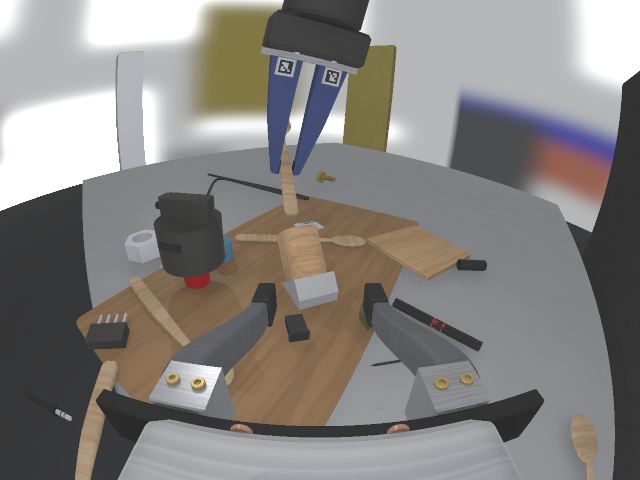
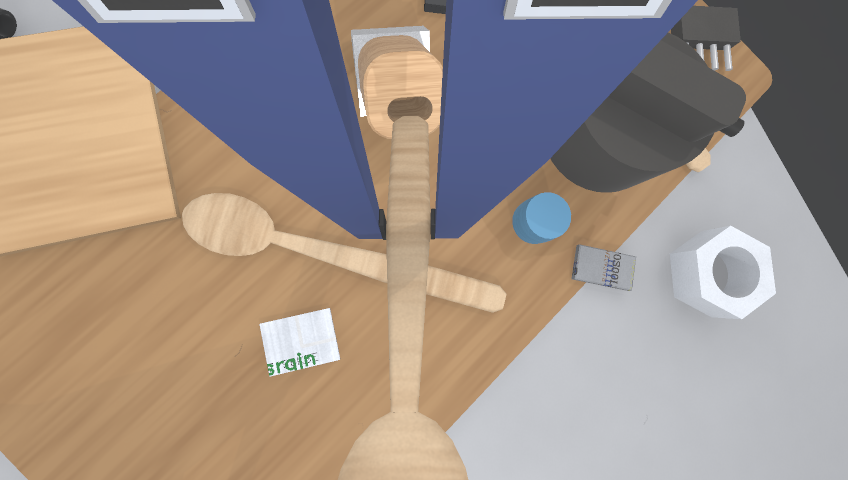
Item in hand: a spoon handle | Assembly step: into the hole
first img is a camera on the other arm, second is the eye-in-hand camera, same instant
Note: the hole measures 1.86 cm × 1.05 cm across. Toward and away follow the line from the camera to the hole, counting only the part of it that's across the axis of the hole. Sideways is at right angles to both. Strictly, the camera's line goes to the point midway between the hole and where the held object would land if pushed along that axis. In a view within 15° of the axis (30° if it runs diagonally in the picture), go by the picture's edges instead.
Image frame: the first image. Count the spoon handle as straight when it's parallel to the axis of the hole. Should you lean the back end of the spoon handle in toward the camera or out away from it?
toward
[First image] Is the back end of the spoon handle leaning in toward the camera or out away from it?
away
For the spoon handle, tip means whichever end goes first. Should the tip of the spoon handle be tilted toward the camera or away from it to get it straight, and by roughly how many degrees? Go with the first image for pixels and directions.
Away from the camera, 19°
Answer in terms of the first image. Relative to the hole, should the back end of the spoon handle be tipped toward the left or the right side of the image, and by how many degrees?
Toward the left side, 3 degrees
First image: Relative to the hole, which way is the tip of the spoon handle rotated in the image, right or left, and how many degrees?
Left, 3 degrees
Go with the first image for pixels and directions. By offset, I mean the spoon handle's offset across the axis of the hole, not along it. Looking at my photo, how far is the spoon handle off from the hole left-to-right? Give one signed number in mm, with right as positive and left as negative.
+2.1 mm
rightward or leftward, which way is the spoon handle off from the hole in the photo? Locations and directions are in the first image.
rightward
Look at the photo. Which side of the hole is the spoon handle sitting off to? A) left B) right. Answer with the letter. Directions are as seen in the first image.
B
